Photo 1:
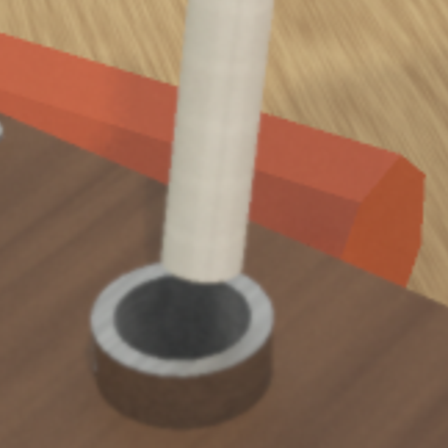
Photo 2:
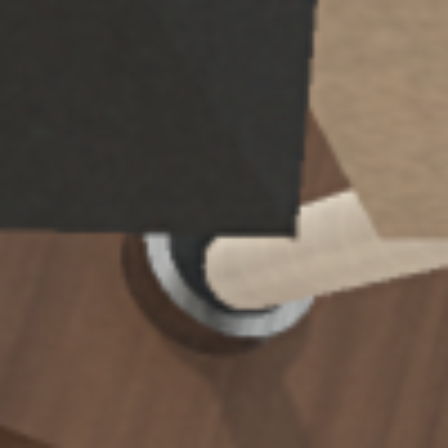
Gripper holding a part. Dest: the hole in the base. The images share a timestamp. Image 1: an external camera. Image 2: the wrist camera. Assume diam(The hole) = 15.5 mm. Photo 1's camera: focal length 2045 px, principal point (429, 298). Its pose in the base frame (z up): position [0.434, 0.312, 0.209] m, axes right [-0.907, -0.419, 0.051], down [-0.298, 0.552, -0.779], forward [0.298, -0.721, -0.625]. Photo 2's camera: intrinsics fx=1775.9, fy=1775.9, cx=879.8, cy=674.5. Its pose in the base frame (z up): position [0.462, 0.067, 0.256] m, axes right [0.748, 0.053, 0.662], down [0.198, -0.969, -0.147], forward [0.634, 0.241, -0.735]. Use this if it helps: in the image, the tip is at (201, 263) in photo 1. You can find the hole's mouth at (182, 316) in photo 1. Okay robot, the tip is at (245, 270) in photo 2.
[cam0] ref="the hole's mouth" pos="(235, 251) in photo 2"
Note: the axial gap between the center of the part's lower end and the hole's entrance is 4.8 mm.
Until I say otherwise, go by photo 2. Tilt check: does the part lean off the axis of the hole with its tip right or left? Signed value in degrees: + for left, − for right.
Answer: -1.2

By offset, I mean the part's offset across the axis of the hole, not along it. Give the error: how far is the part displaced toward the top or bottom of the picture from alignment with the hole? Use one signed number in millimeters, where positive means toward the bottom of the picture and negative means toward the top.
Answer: +4.0 mm

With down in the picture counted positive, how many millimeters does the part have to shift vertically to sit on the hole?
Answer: -4.0 mm

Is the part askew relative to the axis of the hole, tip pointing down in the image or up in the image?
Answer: Up
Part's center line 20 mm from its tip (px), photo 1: (220, 97)
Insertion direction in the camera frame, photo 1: [-0.05, 0.78, 0.63]
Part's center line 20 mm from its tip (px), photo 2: (312, 250)
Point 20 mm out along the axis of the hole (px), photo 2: (308, 191)
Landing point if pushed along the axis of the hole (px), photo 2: (228, 283)
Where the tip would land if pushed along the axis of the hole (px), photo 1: (202, 297)

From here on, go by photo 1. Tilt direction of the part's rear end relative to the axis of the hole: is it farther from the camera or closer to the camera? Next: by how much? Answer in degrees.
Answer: 11.2° farther

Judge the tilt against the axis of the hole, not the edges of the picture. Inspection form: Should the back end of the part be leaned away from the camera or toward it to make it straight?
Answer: The back end should be leaned 11.2° toward the camera.
